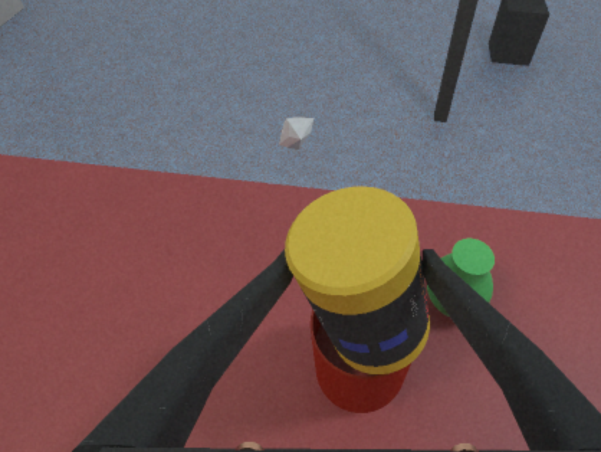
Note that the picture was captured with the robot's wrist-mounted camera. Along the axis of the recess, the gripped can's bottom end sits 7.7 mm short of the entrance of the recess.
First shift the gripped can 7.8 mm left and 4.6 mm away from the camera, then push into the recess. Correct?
Not yet. Swing the gripped can's rear end 13° right, pivoting on its lower end. Then make that move, and slide it straight in.
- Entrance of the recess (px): [366, 321]
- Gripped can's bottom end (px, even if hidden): [380, 326]
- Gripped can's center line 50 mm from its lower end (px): [363, 275]
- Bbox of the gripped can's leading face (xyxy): [336, 286, 425, 371]
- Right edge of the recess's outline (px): [419, 330]
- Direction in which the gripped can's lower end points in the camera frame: [0.18, 0.64, 0.75]
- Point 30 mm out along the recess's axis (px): [369, 295]
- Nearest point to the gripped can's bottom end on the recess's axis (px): [367, 315]
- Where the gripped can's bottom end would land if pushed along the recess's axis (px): [379, 331]
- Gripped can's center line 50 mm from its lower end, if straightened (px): [389, 278]
